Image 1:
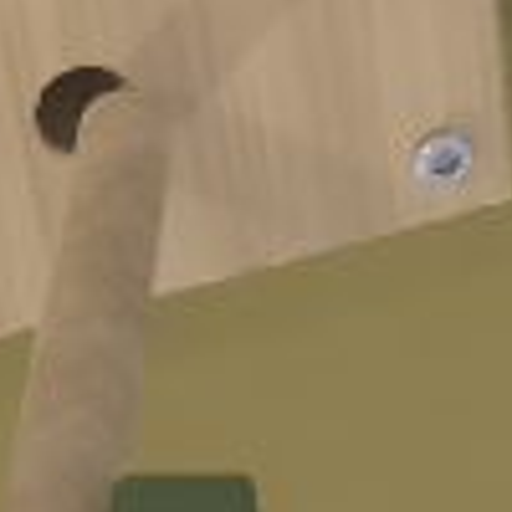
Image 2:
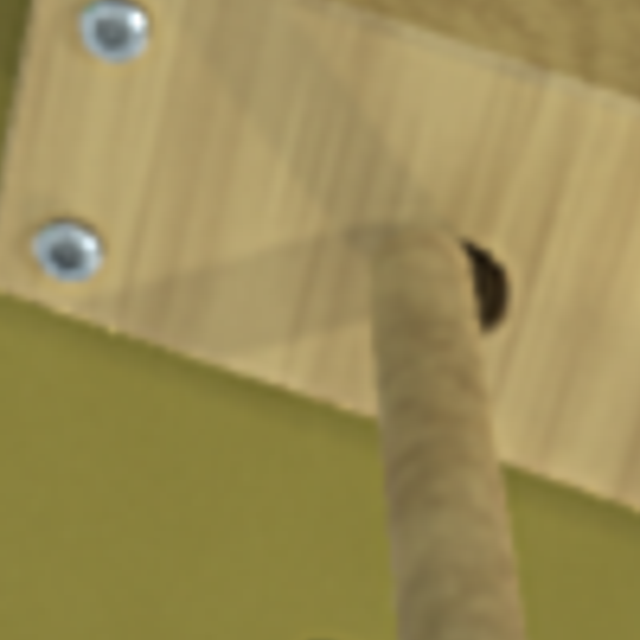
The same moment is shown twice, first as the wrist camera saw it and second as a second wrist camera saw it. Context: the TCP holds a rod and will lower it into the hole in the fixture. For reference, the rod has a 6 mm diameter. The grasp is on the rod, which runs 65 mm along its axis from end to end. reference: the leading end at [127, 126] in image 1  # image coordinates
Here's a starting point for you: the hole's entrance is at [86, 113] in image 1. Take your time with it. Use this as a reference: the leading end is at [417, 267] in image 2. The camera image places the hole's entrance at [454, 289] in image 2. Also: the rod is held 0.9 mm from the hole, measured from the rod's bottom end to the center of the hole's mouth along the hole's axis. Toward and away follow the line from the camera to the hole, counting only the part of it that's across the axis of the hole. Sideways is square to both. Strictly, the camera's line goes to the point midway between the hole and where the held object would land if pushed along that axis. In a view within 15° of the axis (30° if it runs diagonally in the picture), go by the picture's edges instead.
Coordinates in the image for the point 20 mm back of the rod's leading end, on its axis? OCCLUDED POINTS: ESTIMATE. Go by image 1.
[96, 308]

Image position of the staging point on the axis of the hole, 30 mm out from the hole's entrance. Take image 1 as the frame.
[201, 362]

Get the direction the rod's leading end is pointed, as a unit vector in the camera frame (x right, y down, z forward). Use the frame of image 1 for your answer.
[0.11, -0.37, 0.92]

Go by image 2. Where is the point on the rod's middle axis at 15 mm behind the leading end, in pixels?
[437, 430]

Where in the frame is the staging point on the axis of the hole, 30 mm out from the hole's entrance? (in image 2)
[312, 618]

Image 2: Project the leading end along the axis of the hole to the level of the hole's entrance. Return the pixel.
[421, 259]

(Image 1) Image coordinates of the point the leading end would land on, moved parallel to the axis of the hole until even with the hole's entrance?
[124, 120]

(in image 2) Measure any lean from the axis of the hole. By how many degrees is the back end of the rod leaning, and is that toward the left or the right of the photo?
17.8°, toward the right.

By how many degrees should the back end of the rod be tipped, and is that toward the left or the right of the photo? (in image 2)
17.8°, toward the left.

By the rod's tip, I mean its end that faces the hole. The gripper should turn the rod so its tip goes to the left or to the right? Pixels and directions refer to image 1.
So the tip goes to the left.

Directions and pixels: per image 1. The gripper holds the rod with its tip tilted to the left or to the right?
The tip is tilted to the right.

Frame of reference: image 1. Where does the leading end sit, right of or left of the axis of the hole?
right
